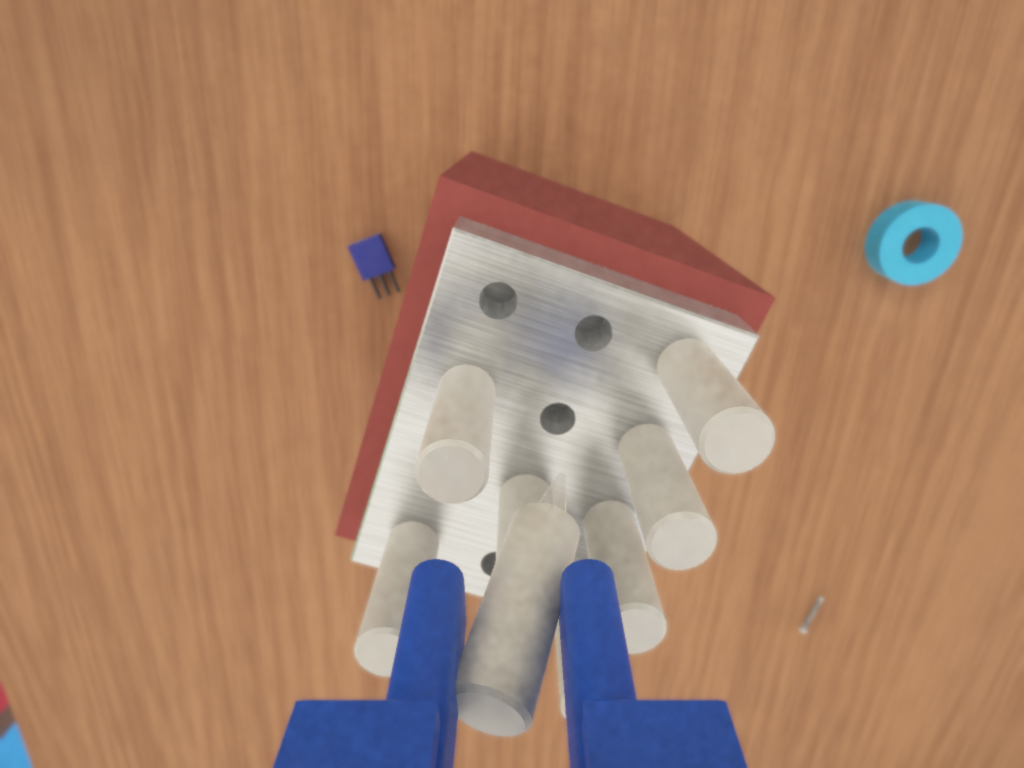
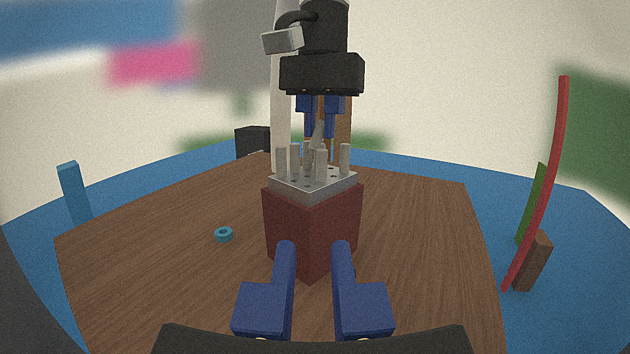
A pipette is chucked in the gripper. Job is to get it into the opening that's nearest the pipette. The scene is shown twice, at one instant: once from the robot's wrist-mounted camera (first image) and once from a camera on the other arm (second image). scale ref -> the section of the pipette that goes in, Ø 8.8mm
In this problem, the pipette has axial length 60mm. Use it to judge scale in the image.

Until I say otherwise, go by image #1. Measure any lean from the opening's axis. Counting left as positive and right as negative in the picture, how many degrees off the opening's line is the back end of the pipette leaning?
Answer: 17°
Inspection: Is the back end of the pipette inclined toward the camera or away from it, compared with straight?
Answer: The back end is inclined 12° away from the camera.
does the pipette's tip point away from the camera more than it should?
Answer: no
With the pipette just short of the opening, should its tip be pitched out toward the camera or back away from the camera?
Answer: Back away from the camera
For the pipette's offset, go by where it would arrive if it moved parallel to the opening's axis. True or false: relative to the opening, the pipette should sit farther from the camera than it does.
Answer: False
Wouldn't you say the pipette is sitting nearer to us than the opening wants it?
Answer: No
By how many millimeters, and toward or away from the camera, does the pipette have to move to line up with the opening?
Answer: 4 mm toward the camera.
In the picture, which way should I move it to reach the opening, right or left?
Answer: right
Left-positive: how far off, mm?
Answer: 1 mm
